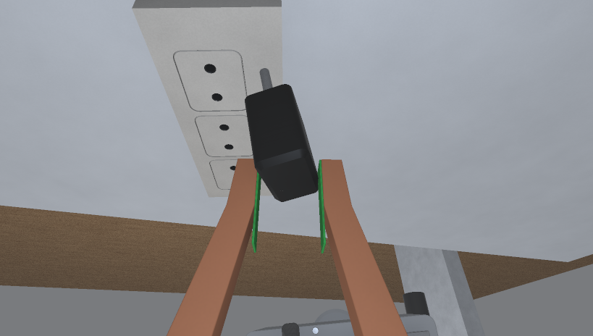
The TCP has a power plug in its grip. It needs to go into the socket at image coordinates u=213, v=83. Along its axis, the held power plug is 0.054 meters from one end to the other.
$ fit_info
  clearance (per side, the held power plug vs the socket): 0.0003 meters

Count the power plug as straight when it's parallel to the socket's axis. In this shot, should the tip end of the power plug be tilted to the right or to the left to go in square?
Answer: It should be tilted to the right.
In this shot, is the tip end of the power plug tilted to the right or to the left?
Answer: It's tilted to the left.
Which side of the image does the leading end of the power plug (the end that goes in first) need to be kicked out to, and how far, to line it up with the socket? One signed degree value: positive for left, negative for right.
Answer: -8.7°
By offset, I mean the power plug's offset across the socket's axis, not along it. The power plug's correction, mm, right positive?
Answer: -27 mm
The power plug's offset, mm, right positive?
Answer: 27 mm
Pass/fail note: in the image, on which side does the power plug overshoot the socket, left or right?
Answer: Right
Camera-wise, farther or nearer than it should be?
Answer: Nearer
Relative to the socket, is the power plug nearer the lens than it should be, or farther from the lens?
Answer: Nearer
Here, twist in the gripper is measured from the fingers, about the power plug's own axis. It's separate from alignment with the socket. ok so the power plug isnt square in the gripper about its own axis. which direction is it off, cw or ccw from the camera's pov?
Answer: ccw
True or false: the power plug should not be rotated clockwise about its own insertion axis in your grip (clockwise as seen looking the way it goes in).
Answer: False
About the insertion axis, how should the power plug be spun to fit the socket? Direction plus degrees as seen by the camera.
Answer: CW 14.3°
